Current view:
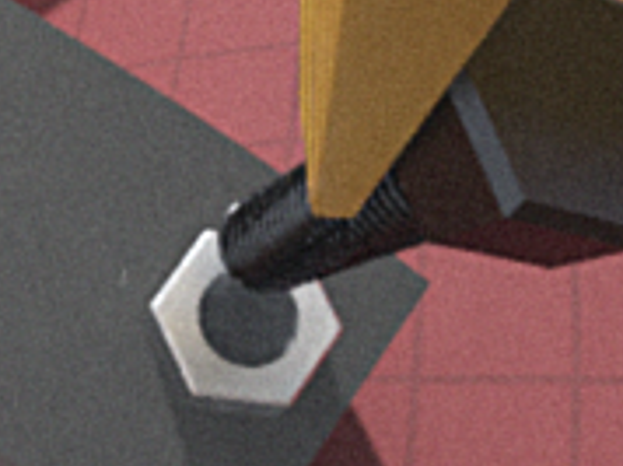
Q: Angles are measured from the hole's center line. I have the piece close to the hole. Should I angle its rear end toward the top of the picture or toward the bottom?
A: Top
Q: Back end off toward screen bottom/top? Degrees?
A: Toward screen bottom, 6°
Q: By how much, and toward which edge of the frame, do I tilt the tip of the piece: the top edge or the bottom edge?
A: 6° toward the bottom edge
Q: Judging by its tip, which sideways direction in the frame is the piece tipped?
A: Left
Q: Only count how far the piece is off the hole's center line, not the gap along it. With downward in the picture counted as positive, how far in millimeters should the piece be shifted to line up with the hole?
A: +5 mm
